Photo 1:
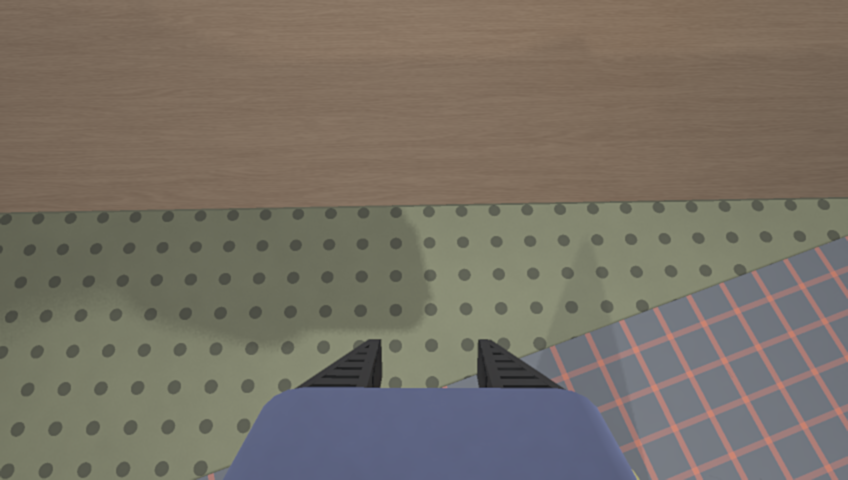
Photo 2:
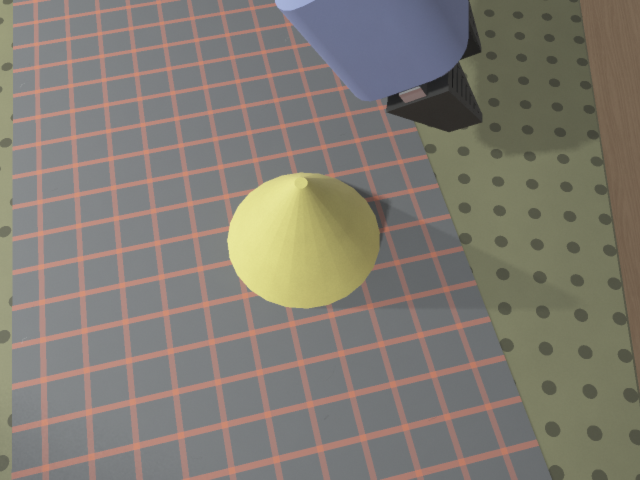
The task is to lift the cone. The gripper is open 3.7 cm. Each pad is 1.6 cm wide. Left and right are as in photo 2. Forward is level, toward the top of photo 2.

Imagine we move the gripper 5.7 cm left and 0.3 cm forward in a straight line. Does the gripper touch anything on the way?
No
